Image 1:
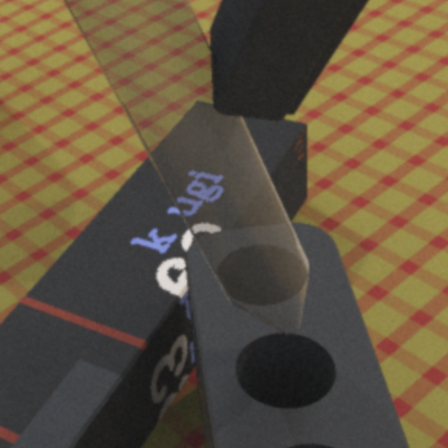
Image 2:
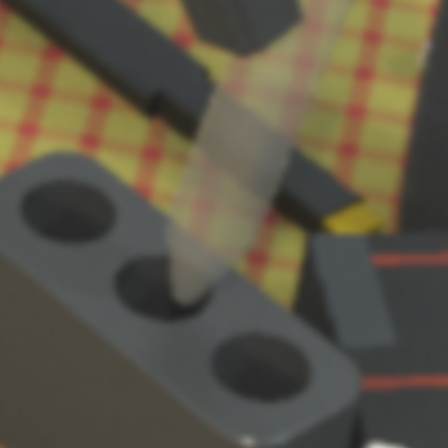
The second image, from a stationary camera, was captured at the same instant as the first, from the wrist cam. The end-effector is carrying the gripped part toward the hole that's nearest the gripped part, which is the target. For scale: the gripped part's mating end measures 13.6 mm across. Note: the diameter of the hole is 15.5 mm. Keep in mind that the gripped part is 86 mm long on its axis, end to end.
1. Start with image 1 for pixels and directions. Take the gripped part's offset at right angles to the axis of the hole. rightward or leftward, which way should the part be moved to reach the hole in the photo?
leftward

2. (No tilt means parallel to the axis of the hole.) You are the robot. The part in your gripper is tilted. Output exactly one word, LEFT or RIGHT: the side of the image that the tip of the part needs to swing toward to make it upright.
LEFT

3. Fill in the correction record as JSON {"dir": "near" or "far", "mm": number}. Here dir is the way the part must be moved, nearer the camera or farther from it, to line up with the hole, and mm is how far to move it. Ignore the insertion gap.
{"dir": "near", "mm": 6.2}

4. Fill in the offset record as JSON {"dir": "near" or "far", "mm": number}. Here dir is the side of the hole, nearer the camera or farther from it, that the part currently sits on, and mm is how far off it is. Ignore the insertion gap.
{"dir": "far", "mm": 6.2}

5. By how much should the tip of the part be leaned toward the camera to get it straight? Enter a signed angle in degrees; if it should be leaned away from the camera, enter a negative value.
4°

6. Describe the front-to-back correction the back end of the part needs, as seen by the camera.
Leaning away from the camera
